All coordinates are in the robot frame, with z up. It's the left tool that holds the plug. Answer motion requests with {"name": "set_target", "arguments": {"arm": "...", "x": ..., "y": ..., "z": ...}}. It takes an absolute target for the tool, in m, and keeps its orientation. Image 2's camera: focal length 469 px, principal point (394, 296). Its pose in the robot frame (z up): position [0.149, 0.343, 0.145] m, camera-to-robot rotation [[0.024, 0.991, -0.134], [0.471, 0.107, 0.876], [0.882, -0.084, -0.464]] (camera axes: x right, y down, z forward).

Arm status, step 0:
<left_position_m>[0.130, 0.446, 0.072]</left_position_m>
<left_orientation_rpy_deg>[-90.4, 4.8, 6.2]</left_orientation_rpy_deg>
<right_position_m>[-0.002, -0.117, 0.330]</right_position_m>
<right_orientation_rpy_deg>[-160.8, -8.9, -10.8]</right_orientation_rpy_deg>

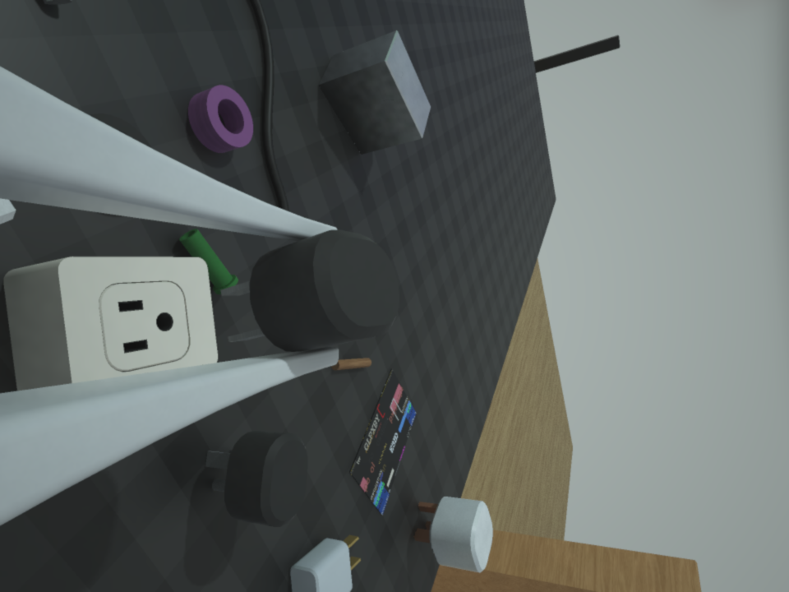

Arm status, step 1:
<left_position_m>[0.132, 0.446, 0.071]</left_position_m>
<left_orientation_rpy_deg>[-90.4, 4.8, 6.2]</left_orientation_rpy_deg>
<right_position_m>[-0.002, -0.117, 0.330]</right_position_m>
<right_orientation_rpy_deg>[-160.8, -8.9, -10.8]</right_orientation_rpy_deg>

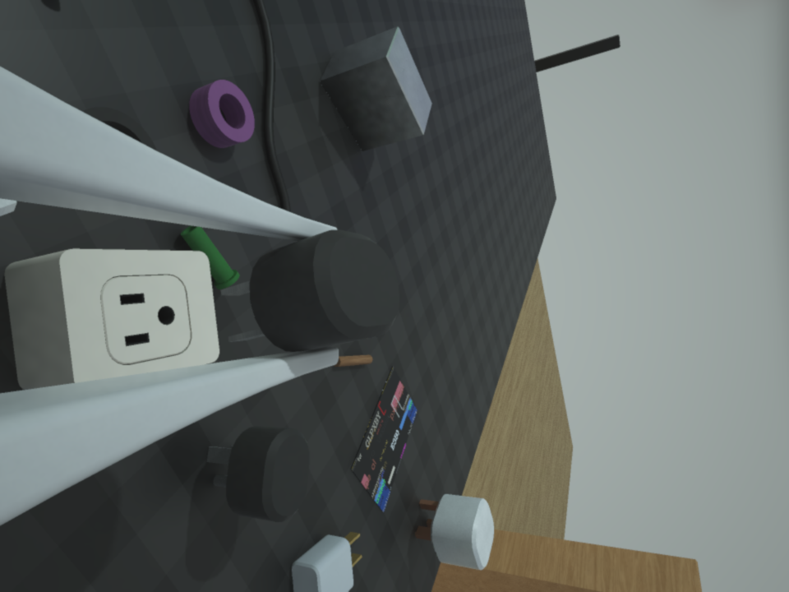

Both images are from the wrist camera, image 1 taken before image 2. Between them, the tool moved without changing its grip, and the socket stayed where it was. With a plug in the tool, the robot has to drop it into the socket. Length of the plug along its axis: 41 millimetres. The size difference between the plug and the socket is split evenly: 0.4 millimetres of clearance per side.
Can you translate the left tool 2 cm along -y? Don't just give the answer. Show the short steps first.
Now at [0.132, 0.446, 0.071]
Move by [0.000, -0.020, 0.000]
x: 0.132 + 0.000 = 0.132
y: 0.446 - 0.020 = 0.426
z: 0.071 + 0.000 = 0.071
=> {"name": "set_target", "arguments": {"arm": "left", "x": 0.132, "y": 0.426, "z": 0.071}}
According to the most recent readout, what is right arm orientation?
[-160.8, -8.9, -10.8]
